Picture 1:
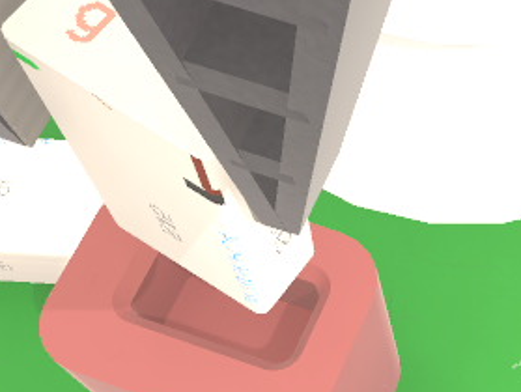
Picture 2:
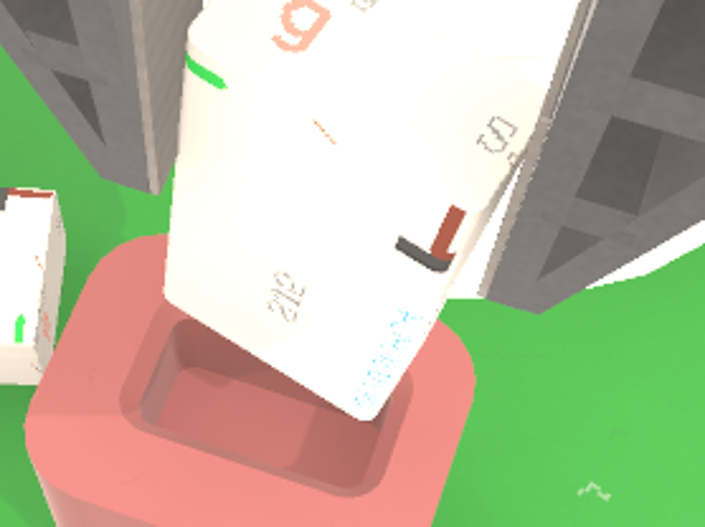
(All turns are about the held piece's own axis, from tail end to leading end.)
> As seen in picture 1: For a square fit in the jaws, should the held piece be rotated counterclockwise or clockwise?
Counterclockwise
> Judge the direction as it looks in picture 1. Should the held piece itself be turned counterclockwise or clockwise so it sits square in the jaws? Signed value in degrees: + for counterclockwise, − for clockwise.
+12
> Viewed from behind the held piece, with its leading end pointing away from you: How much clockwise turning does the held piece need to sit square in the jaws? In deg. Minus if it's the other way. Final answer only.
-12
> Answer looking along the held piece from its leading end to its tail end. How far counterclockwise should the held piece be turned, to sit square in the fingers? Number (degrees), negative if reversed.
-12
